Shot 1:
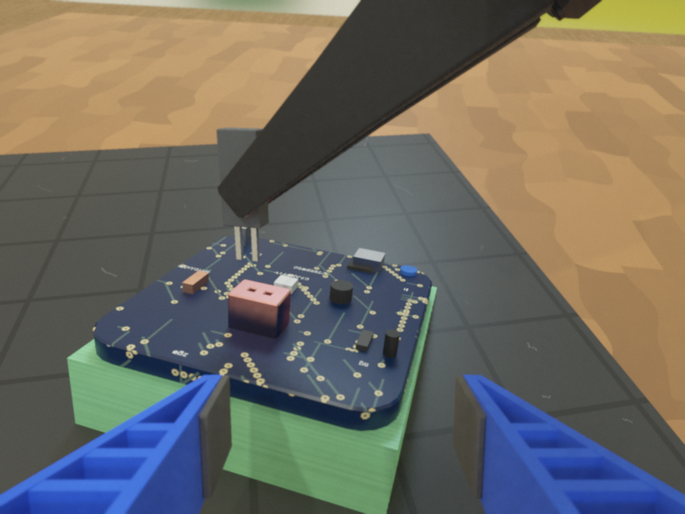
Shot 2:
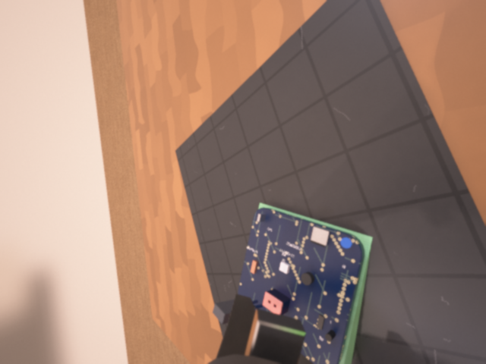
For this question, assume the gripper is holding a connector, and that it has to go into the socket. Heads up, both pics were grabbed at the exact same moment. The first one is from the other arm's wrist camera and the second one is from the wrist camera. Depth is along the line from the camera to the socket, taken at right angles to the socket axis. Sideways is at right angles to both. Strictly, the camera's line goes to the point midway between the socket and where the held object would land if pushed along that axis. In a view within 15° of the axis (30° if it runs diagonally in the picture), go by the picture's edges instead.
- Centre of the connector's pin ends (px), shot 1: [248, 259]
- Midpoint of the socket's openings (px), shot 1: [260, 291]
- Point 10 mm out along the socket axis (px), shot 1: [261, 260]
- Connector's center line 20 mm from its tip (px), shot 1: [244, 190]
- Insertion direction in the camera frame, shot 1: [-0.09, 0.91, 0.40]
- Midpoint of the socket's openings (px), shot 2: [271, 304]
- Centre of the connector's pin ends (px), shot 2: [259, 303]
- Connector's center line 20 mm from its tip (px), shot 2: [238, 308]
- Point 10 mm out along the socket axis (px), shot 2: [263, 308]
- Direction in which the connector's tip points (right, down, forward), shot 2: [0.74, 0.20, 0.64]
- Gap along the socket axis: 9.1 mm
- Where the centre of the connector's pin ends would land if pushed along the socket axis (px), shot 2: [267, 300]
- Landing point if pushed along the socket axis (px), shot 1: [247, 287]
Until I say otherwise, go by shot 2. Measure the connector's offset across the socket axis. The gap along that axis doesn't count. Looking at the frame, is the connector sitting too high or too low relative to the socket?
Too high
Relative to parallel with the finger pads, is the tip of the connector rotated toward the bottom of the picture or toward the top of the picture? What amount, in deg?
0.0°
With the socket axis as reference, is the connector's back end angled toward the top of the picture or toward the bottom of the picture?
Up
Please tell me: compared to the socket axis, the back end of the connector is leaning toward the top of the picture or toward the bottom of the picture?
Up
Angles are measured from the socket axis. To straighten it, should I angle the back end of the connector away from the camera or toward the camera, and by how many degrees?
Toward the camera, 1.6 degrees
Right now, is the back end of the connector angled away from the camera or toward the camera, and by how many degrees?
Away from the camera, 1.6 degrees
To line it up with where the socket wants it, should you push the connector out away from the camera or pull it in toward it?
Pull in
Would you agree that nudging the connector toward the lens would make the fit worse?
No
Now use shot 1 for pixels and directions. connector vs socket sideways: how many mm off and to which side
3.7 mm, left
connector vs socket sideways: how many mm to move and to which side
3.7 mm, right
